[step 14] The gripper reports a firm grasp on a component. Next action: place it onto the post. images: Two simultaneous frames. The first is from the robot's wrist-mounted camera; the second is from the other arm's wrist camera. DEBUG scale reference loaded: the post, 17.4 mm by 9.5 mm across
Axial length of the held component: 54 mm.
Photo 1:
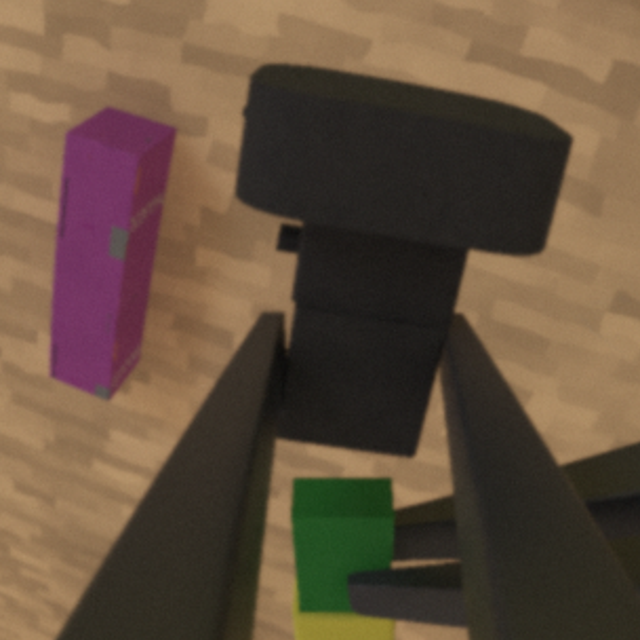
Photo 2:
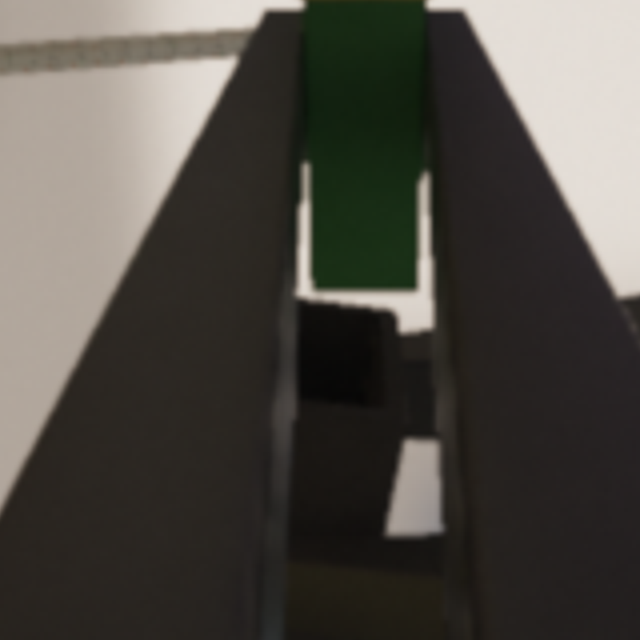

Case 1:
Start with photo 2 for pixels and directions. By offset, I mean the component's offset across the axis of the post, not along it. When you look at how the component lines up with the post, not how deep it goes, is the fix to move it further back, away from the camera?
Yes
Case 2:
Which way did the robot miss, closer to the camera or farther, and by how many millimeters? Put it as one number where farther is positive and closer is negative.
-0.7 mm
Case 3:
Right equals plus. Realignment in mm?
3.3 mm
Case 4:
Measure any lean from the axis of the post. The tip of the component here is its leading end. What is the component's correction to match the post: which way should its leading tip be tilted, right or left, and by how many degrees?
Left, 9 degrees
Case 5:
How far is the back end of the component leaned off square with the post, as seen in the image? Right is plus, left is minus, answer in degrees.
-9°
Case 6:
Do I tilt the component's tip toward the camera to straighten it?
Yes.
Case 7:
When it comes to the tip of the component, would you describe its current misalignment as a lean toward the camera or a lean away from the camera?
Away
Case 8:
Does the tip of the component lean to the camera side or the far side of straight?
It leans to the far side, by 10°.
